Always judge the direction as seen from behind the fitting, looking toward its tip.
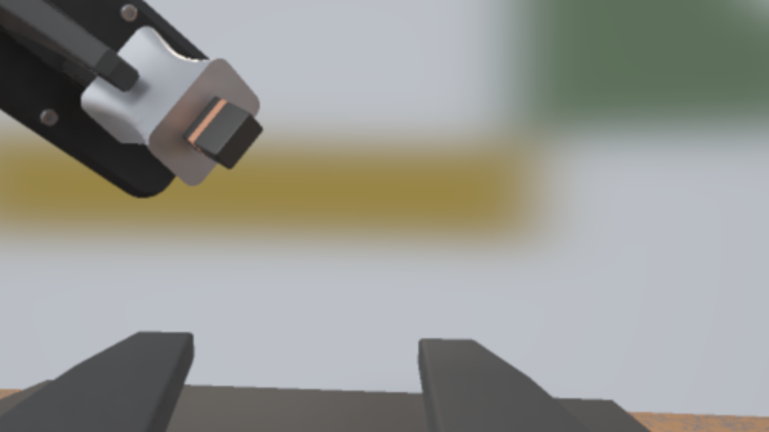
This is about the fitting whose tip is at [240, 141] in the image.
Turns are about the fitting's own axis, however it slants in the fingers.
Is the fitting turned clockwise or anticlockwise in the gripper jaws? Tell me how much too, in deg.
5 deg anticlockwise
